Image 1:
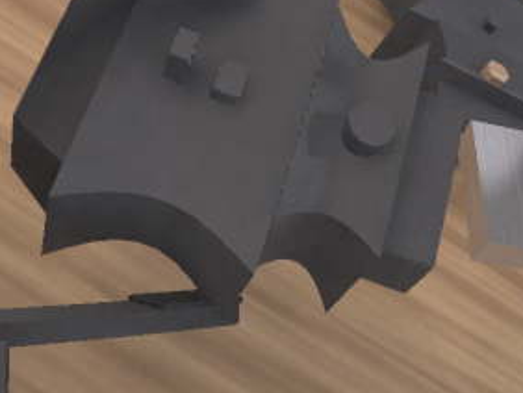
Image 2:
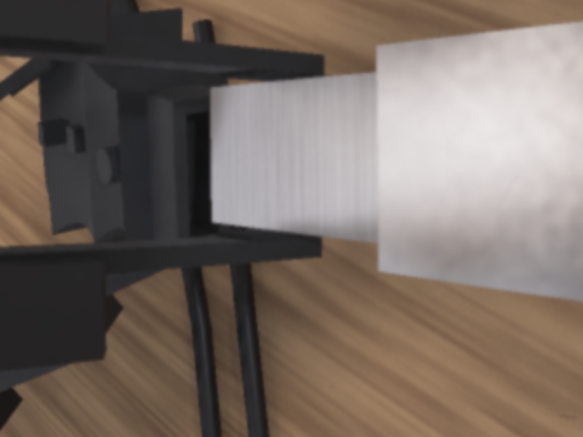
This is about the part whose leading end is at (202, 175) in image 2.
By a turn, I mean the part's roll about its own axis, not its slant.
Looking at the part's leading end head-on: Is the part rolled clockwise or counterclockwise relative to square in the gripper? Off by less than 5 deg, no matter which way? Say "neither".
Clockwise
